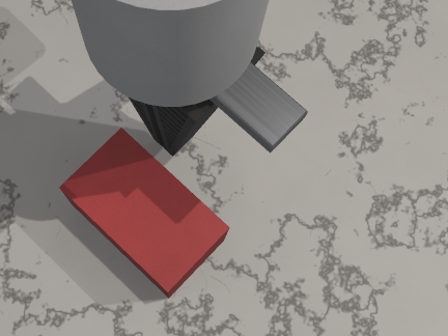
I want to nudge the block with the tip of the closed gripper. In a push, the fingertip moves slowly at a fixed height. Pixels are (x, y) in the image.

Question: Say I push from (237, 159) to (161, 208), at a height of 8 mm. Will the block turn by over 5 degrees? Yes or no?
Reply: No
